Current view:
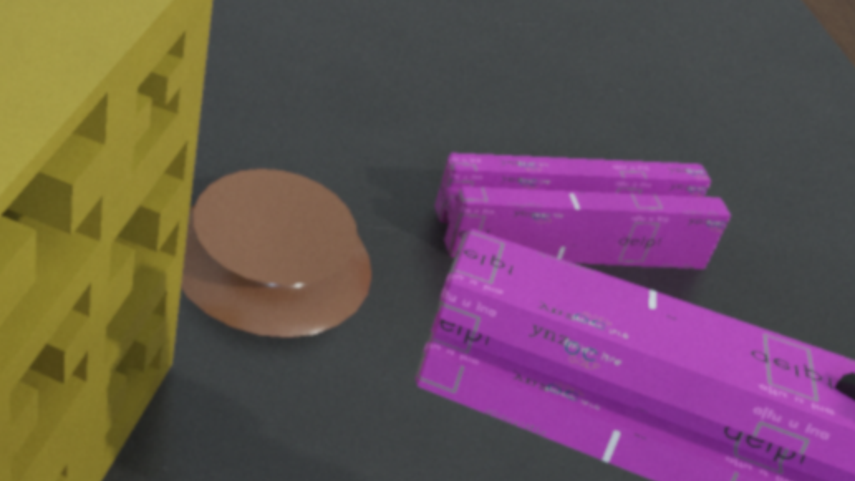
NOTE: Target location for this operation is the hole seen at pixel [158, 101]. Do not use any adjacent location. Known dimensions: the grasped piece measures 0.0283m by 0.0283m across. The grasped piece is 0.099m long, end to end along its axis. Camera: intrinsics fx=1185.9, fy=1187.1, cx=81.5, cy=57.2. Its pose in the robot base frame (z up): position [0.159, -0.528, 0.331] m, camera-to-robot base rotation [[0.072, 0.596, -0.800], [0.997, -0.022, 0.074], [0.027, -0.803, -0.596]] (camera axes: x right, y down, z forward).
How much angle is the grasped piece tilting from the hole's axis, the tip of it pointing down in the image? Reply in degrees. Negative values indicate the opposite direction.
1
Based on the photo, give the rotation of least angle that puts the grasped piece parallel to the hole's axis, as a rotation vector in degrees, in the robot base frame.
[0, 0, -1]
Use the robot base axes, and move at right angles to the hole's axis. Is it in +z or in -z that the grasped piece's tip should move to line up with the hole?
+z
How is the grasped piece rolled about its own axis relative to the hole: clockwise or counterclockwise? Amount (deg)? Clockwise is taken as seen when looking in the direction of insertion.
clockwise, 15°
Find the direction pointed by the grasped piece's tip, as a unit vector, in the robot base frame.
[-0.52, -0.85, 0.00]
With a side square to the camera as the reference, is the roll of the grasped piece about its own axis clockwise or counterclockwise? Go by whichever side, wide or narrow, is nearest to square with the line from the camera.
counterclockwise
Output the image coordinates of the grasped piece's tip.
(440, 303)
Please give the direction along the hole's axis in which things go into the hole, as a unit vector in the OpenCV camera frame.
[-0.88, -0.30, 0.37]
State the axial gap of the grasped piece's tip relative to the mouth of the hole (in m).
0.0810 m
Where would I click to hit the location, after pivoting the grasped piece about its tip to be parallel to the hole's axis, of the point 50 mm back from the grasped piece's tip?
(667, 390)
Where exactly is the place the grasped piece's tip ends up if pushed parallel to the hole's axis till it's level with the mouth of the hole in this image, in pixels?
(130, 184)
